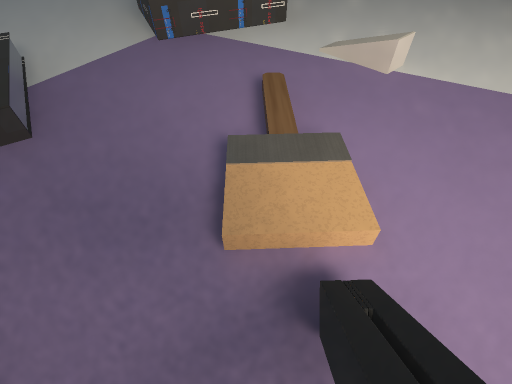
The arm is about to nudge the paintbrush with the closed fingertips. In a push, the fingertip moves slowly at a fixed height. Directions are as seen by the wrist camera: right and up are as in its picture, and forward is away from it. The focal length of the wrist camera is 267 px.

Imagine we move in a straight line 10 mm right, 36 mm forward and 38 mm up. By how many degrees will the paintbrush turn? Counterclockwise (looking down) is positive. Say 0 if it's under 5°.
6
